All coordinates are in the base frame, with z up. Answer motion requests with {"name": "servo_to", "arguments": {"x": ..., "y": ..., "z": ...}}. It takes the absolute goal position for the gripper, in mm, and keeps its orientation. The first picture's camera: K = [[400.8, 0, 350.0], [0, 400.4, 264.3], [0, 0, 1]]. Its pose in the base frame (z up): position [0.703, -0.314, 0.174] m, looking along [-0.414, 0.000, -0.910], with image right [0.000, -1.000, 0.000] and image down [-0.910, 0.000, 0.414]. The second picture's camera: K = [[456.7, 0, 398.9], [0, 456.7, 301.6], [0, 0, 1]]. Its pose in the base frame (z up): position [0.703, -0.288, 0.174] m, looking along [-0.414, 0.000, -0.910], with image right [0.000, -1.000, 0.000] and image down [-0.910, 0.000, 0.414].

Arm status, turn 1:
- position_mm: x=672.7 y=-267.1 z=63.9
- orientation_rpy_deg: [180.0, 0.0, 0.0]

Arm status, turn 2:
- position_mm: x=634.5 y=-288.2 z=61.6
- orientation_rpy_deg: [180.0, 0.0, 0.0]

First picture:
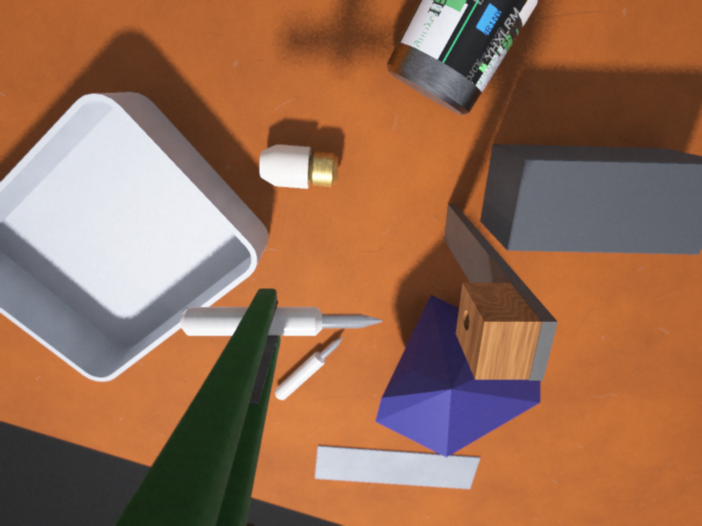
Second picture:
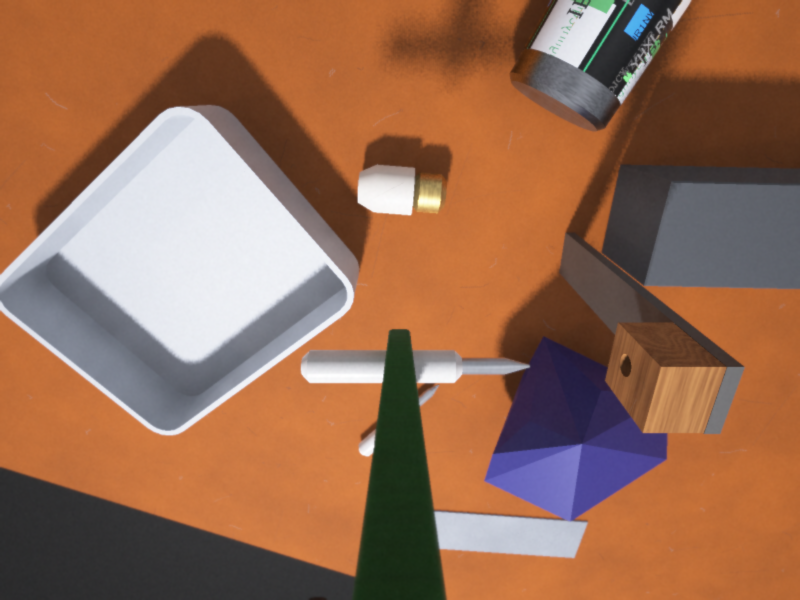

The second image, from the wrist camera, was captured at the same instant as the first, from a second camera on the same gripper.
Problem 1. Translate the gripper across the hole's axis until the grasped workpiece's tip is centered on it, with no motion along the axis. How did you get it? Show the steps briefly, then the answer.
Now at x=634.5 y=-288.2 z=61.6
Move by x=0.3 y=0.0 z=0.3
x: 634.5 + 0.3 = 634.8
y: -288.2 + 0.0 = -288.2
z: 61.6 + 0.3 = 61.9
Final answer: {"name": "servo_to", "arguments": {"x": 634.8, "y": -288.2, "z": 61.9}}
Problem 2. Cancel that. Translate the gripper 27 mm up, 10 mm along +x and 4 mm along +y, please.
{"name": "servo_to", "arguments": {"x": 644.5, "y": -284.2, "z": 88.6}}
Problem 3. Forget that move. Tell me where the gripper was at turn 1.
x=672.7 y=-267.1 z=63.9
